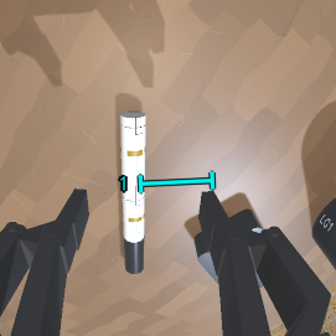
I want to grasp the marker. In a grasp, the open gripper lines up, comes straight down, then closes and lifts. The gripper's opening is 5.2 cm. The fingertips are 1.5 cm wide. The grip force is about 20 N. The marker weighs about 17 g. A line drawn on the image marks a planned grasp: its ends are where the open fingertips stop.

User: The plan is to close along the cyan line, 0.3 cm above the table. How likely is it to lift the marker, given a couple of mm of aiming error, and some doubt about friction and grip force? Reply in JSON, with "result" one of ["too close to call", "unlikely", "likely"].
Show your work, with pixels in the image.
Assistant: Open fingertips: (140, 183) and (212, 180)
Way in: a finger hits the marker at (132, 184).
Answer: {"result": "unlikely"}
